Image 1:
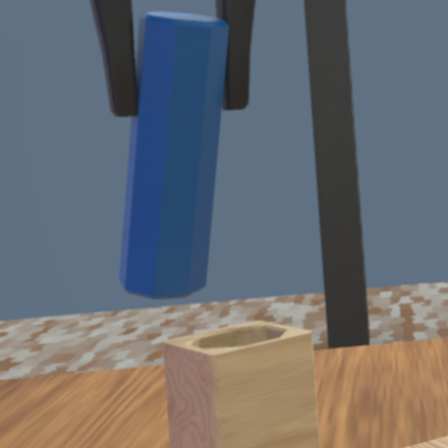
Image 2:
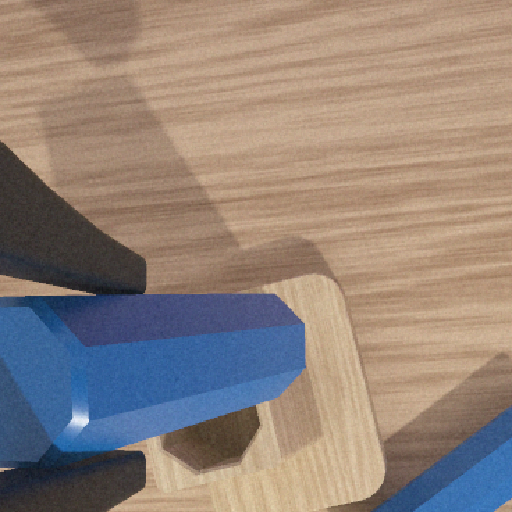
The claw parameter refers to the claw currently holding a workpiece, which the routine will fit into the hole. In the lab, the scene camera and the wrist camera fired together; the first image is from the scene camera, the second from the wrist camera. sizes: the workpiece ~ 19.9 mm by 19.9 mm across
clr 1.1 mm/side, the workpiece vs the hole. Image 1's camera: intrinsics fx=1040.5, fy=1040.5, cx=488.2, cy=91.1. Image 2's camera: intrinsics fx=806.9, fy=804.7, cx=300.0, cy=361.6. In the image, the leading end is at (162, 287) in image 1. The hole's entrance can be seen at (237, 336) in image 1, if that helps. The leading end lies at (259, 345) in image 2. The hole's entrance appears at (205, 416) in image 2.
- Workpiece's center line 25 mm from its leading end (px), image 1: (170, 191)
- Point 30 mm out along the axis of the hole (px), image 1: (228, 216)
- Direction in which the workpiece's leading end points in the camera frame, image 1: [-0.12, 0.98, 0.13]
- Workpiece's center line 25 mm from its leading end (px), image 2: (196, 355)
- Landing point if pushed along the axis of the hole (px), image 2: (272, 347)
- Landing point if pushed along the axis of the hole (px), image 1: (165, 337)

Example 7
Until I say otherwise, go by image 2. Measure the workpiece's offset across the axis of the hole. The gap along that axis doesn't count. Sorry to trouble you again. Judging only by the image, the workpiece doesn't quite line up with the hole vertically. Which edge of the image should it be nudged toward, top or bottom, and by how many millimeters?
Bottom, 14.4 mm

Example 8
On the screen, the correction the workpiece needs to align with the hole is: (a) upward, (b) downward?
(b) downward

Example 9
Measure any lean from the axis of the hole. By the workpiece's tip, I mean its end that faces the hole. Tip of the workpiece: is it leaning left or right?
Right.

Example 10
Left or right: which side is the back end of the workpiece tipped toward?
Left

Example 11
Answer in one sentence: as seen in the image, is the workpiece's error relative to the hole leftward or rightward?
Its error is rightward.

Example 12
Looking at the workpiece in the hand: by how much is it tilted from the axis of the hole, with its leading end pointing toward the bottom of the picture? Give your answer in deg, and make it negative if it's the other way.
-5.7

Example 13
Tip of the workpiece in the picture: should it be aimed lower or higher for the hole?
lower

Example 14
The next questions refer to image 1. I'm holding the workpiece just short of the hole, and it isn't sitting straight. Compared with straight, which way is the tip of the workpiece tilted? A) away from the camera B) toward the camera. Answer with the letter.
A
